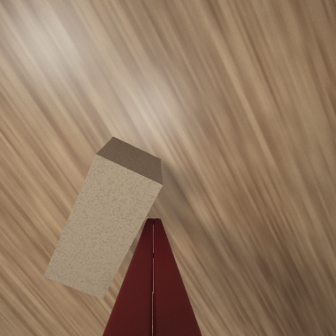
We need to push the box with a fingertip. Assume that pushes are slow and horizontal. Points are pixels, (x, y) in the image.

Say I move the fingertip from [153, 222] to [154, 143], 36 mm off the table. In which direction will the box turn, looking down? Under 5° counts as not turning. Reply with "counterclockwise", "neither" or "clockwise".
counterclockwise

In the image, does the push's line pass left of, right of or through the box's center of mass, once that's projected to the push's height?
Right of it
